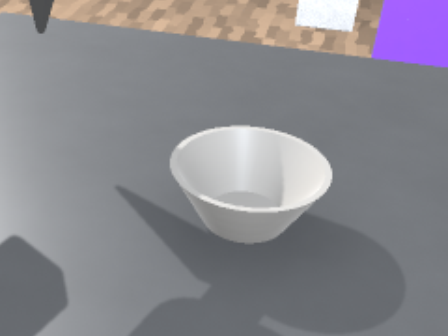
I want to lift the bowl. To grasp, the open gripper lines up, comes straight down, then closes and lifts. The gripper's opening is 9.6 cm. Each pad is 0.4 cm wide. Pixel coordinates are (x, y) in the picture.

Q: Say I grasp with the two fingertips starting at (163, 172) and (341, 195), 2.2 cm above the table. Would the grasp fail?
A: No
